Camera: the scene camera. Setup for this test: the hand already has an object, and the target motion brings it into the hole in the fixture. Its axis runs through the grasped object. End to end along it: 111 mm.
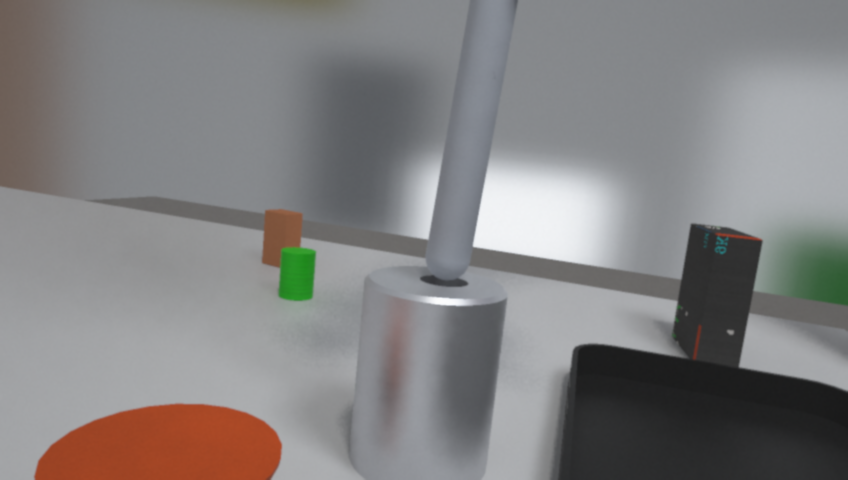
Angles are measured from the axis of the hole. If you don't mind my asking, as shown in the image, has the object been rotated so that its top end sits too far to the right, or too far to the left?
Its top end sits 4° too far to the right.
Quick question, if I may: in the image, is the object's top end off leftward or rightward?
It is off 4° rightward.
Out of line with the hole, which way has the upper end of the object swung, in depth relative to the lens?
Away from the lens
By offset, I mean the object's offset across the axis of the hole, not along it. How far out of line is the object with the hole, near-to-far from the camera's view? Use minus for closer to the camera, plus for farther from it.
-2.4 mm
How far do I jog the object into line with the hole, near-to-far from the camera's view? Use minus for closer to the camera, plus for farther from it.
+2.4 mm
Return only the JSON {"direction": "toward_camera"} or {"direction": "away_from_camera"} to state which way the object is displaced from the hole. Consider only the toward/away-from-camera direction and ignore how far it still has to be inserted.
{"direction": "toward_camera"}
